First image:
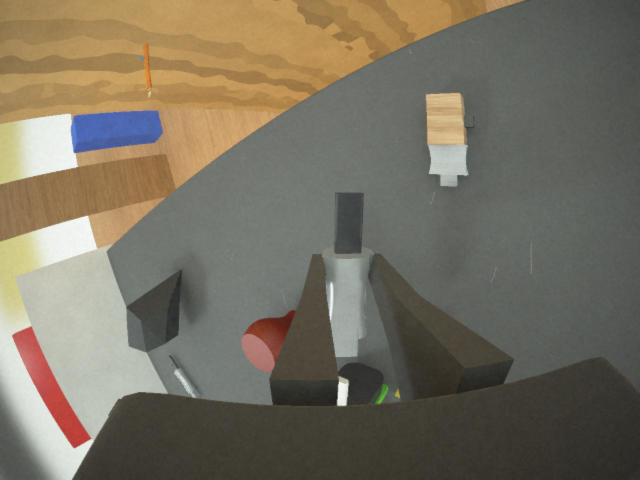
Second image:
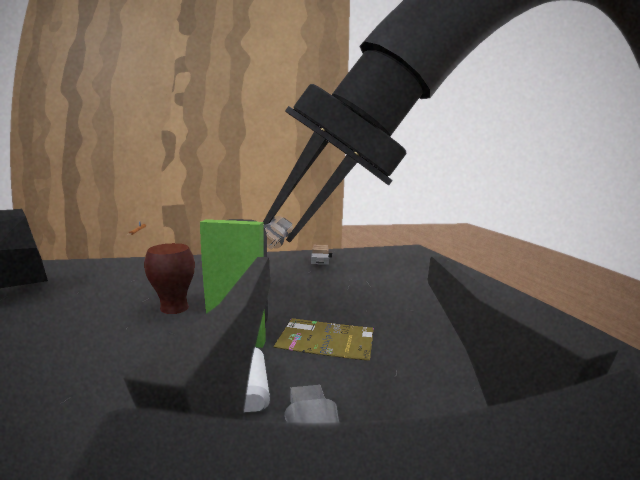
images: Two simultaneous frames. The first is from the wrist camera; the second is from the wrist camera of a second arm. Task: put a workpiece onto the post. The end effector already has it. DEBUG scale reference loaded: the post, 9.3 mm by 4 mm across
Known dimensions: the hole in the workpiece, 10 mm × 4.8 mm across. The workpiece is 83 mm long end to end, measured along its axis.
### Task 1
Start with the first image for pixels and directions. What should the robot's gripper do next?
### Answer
Twist the workpiece 33.7° clockwise, as seen from its tail end. Then slide it straight on.
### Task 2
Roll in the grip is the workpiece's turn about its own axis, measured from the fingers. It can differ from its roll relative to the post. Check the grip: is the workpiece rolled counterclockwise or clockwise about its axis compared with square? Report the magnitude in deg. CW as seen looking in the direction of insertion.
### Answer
0.0°
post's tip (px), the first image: (341, 379)
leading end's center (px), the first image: (343, 351)
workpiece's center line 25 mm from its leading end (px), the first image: (345, 312)
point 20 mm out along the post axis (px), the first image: (342, 354)
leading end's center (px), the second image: (266, 240)
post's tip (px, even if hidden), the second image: (259, 247)
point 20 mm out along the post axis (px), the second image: (266, 240)
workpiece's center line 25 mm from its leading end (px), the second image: (273, 233)
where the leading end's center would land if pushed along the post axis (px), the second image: (259, 247)
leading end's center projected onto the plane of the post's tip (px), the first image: (341, 379)
